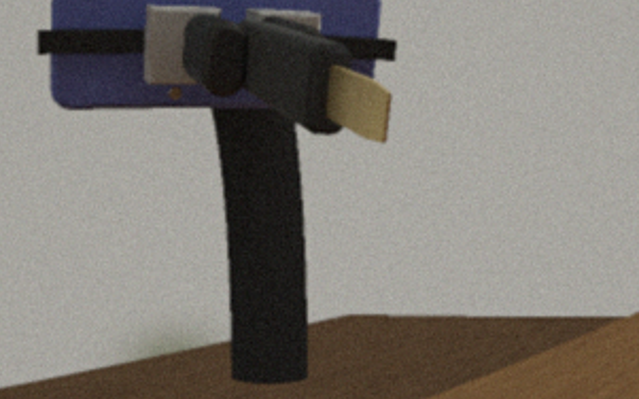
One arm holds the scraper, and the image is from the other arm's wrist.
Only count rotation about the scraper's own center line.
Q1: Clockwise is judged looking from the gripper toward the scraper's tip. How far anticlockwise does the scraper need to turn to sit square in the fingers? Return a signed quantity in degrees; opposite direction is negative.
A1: 0

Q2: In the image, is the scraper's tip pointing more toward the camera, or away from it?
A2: toward

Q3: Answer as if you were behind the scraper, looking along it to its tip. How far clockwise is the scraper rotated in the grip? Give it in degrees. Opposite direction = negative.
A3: 0
